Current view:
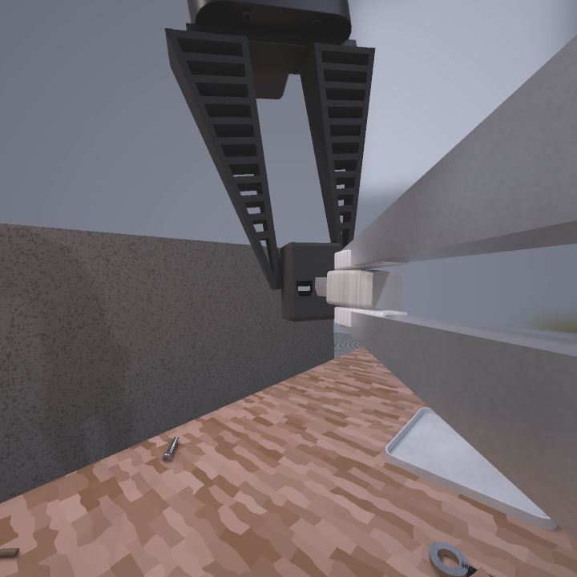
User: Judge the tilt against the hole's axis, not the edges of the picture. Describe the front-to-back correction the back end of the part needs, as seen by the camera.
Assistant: Leaning toward the camera
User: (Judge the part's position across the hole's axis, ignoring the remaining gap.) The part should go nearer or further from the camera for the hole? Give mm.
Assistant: Further, 2 mm.
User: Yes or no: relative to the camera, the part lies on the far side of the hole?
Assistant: No
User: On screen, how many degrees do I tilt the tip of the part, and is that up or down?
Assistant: 4.1°, down
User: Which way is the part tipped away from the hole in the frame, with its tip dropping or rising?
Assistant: rising
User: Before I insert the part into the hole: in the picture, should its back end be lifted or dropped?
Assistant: Lifted
